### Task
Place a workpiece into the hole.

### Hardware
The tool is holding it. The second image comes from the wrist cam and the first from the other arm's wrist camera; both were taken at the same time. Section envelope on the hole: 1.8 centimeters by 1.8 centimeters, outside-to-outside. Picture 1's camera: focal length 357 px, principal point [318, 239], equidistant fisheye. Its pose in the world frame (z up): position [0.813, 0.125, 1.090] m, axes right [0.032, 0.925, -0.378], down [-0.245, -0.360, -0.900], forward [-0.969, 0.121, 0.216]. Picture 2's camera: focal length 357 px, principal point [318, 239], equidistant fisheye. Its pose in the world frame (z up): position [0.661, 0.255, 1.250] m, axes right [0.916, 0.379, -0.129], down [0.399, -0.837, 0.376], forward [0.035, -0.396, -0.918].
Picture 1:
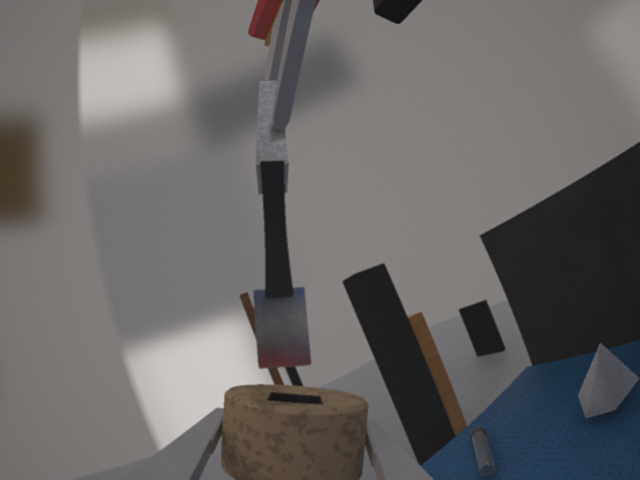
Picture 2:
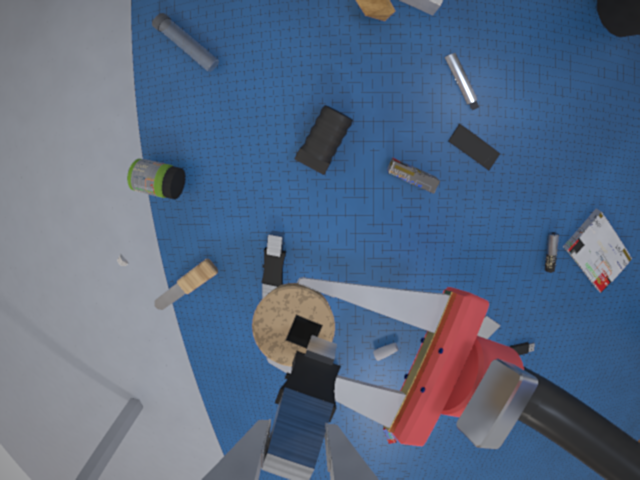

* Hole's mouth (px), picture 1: [295, 398]
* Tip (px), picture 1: [284, 367]
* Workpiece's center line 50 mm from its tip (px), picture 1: [274, 222]
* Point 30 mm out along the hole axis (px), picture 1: [301, 316]
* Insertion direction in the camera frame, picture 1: [-0.07, 0.96, -0.27]
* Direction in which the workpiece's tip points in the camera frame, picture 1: [0.09, 0.94, -0.34]
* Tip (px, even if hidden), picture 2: [320, 350]
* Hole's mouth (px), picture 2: [304, 332]
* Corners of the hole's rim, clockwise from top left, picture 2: [296, 314], [322, 325], [311, 350], [285, 339]
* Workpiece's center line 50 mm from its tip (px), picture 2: [310, 388]
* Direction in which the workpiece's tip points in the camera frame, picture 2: [0.10, -0.08, 0.99]
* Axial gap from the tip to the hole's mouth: 12 mm
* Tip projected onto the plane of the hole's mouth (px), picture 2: [319, 345]
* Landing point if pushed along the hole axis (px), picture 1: [282, 403]
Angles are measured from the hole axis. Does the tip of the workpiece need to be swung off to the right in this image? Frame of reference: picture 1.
No.
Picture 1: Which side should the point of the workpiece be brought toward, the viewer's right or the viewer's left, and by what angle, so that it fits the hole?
The viewer's left, 9.1°
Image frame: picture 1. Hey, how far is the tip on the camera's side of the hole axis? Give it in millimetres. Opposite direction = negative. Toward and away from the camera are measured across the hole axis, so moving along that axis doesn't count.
13
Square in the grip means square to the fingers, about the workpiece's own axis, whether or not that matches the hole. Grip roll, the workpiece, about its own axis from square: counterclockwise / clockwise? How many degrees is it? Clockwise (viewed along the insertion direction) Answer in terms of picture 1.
Clockwise, 14.9°
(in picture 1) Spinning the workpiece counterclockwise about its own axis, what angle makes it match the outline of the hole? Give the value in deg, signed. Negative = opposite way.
-3.3
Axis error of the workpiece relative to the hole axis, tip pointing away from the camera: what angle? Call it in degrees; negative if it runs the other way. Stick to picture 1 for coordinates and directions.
-4.5
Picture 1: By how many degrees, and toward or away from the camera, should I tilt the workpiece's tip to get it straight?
4.5 degrees, away from the camera.
